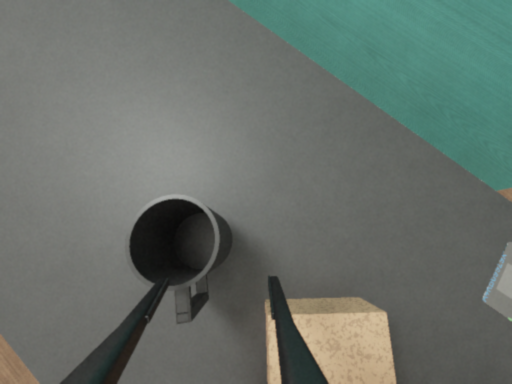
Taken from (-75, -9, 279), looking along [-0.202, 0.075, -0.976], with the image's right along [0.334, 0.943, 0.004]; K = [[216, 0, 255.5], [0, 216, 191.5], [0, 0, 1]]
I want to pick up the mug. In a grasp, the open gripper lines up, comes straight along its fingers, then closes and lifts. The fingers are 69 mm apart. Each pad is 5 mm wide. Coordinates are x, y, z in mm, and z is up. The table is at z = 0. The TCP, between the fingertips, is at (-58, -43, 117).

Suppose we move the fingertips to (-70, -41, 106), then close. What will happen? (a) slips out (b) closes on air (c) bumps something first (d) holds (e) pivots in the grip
b

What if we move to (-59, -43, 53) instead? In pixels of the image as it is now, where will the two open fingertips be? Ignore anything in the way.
(194, 267) and (263, 265)

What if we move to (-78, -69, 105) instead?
(135, 263) and (225, 261)

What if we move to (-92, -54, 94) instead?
(156, 239) and (239, 238)

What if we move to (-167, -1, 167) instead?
(157, 87) and (274, 85)
